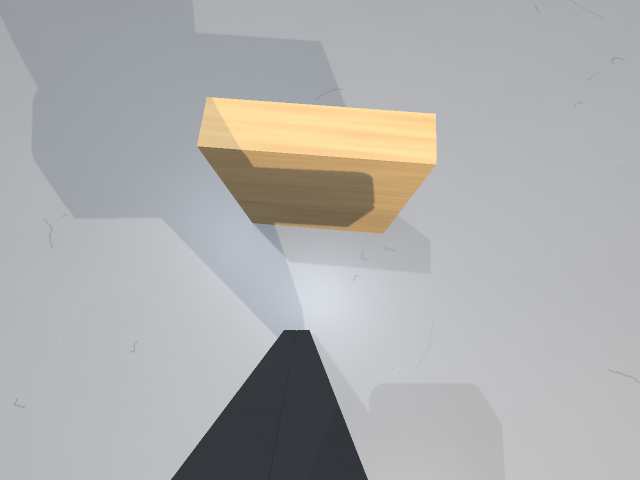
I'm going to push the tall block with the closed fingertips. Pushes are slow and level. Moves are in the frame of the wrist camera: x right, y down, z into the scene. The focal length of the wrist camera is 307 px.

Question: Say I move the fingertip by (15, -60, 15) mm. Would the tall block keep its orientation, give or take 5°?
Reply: No.

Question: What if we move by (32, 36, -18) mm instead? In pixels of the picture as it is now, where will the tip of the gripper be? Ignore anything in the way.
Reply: (377, 450)

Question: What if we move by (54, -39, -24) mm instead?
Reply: (441, 254)
